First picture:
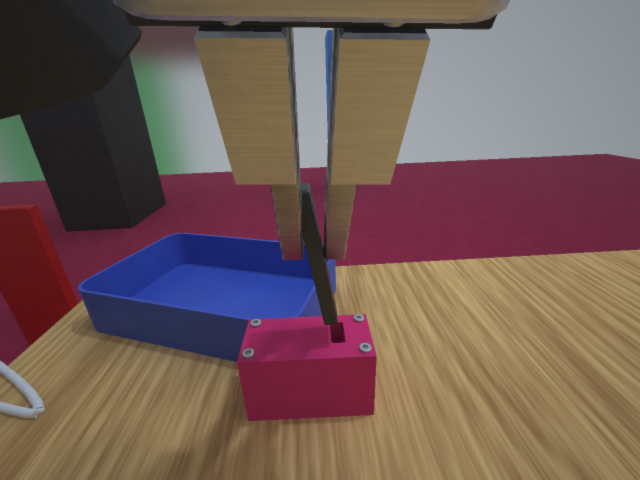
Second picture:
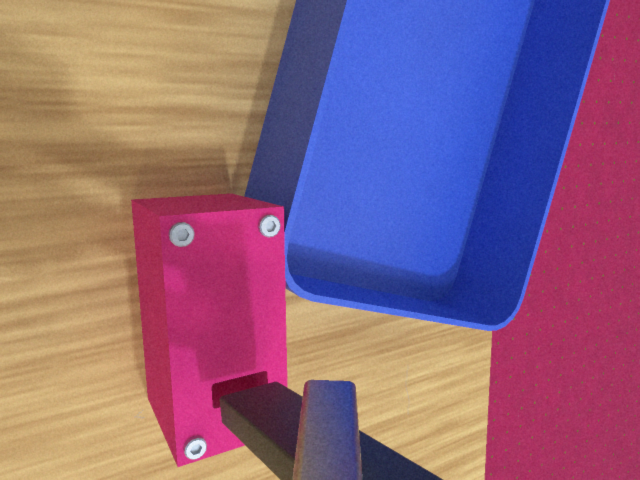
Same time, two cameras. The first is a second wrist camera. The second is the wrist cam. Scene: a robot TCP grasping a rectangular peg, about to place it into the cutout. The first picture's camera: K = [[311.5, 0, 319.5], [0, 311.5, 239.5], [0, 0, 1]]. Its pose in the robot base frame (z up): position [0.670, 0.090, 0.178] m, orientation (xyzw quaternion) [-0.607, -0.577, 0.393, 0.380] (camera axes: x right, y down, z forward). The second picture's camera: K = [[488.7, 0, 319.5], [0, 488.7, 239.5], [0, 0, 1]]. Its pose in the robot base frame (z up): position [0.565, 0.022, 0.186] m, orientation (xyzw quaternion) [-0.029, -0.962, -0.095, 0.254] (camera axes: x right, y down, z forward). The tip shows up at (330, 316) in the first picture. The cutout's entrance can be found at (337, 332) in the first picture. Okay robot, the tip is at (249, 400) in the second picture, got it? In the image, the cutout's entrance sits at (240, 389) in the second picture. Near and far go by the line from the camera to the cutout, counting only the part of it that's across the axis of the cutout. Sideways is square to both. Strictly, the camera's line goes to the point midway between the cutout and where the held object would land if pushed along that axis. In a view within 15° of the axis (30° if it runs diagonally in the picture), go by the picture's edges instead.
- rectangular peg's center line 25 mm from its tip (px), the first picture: (322, 279)
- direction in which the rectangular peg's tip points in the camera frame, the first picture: [0.20, 0.90, 0.38]
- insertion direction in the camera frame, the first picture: [0.04, 0.91, 0.40]
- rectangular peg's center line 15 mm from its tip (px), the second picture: (271, 417)
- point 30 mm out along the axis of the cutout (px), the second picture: (280, 437)
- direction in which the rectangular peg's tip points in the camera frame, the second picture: [-0.51, 0.00, 0.86]
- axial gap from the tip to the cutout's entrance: 14.5 mm
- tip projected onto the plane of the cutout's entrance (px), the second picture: (232, 380)
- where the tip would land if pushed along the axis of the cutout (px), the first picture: (331, 335)
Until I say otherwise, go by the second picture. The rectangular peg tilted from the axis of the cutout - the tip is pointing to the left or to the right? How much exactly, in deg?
left, 6°
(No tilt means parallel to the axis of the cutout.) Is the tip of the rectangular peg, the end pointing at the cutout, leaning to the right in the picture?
No
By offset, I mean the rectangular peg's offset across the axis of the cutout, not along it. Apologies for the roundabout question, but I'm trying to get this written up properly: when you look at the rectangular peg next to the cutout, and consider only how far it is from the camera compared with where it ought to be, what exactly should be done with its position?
Move it farther from the camera
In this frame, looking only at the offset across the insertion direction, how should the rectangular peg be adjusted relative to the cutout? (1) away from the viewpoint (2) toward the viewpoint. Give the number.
1
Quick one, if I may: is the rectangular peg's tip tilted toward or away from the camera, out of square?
Away
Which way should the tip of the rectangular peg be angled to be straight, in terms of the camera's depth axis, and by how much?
Toward the camera, 7°
